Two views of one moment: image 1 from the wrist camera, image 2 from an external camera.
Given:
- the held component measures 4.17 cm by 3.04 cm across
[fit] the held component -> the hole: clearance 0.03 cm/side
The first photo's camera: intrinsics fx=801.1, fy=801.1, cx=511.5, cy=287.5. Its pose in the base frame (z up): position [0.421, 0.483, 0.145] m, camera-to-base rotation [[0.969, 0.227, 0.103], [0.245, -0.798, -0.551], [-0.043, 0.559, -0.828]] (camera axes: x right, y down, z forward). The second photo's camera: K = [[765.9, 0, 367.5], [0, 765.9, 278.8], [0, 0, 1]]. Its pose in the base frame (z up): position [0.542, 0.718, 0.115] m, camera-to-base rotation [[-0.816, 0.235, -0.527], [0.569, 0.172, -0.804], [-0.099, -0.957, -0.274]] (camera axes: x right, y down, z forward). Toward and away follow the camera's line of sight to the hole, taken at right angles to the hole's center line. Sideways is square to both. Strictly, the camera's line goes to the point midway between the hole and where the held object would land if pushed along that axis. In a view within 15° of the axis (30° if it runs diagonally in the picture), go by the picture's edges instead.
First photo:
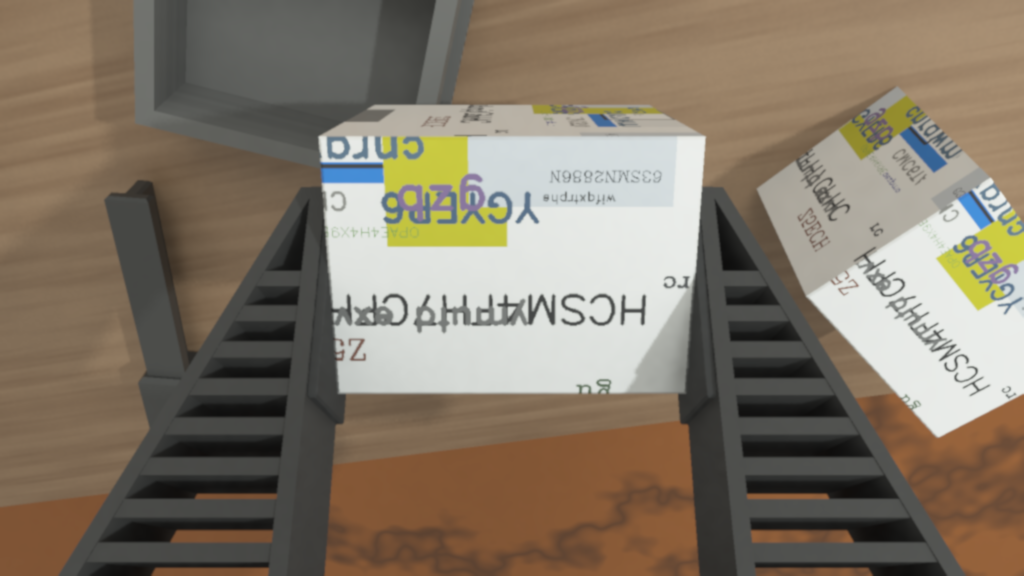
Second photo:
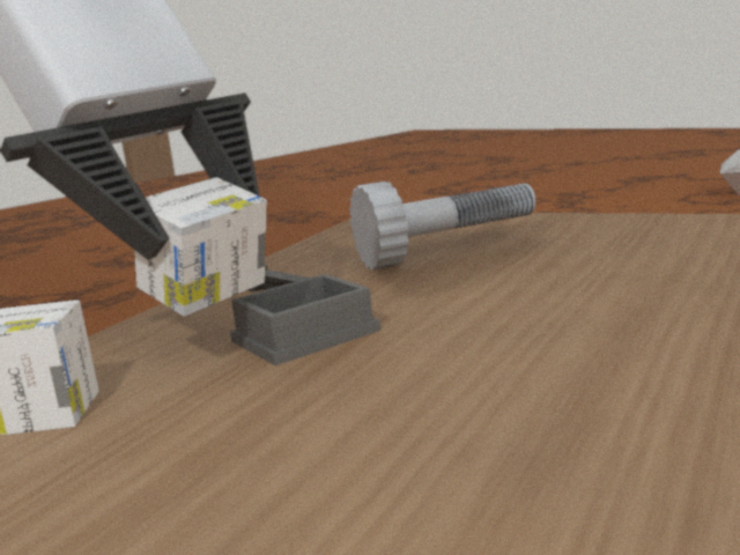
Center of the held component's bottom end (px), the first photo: [512, 202]
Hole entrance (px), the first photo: [288, 54]
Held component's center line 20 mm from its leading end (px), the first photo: [512, 233]
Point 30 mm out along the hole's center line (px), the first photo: [224, 128]
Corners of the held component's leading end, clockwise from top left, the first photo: [375, 104], [648, 104], [638, 293], [385, 293]
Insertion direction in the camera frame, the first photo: [0.04, -0.56, 0.83]
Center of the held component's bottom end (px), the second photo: [202, 285]
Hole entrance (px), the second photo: [300, 293]
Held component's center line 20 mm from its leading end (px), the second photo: [201, 241]
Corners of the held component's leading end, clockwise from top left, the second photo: [137, 287], [217, 257], [264, 282], [184, 317]
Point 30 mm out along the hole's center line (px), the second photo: [291, 226]
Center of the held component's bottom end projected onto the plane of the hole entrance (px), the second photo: [206, 312]
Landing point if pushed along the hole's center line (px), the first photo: [515, 169]

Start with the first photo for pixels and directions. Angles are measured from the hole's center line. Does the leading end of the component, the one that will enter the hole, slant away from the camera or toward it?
away

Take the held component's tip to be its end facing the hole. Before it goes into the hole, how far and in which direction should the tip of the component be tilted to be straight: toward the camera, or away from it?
16° toward the camera

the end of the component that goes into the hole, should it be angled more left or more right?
left

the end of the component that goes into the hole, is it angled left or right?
right

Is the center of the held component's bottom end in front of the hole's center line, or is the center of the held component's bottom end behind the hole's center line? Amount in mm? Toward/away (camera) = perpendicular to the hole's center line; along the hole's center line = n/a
Behind, 2.6 mm

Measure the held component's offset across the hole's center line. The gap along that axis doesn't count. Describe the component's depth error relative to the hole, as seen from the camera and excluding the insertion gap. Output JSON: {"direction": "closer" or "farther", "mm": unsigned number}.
{"direction": "farther", "mm": 2.6}

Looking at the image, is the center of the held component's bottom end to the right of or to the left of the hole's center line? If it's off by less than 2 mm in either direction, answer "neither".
Right

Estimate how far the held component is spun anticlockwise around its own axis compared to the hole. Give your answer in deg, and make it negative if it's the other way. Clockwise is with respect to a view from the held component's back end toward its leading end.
15

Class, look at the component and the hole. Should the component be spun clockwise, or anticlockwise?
clockwise
